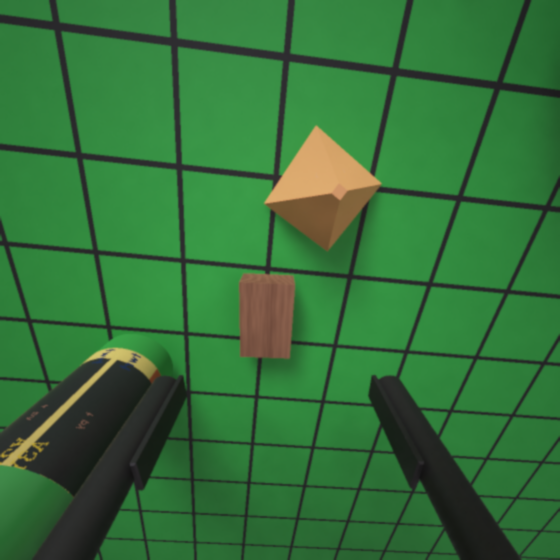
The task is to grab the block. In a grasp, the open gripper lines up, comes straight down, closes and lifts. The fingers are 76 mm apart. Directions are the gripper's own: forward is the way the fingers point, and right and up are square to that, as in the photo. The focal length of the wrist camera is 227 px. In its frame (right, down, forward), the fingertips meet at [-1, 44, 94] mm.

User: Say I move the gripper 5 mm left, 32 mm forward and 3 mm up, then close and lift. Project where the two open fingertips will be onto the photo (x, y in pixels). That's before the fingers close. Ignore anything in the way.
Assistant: [198, 334] and [338, 334]

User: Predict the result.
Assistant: The fingers miss it, and close on air.
